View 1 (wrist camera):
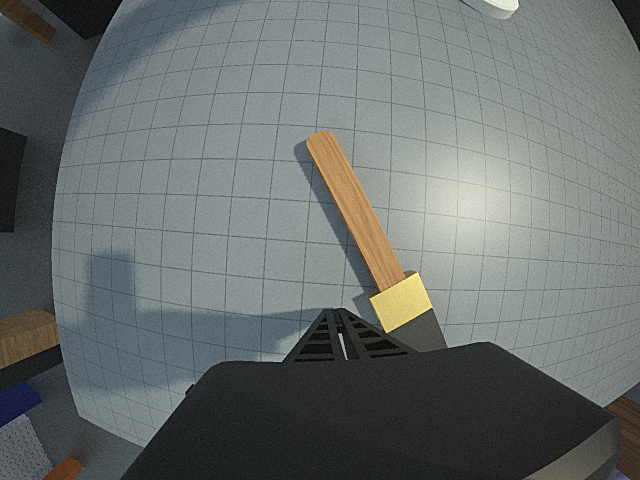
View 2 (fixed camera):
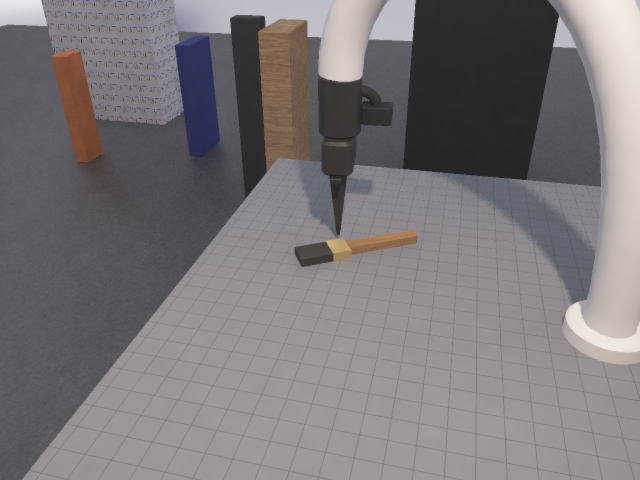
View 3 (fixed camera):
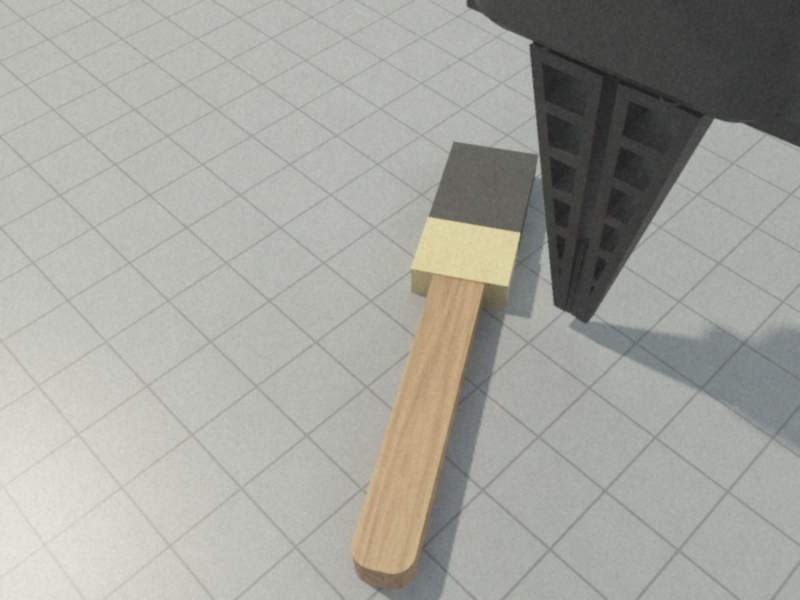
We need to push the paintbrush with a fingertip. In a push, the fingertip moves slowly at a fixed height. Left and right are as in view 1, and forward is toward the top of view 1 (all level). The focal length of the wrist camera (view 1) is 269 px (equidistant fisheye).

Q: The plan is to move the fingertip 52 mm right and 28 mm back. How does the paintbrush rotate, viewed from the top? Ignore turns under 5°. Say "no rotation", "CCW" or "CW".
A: CCW

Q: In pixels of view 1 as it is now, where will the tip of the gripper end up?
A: [410, 347]

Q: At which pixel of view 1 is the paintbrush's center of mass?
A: [388, 277]

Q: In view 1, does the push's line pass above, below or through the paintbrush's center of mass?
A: Below it

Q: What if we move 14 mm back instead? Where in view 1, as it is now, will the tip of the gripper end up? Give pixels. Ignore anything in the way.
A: [333, 332]
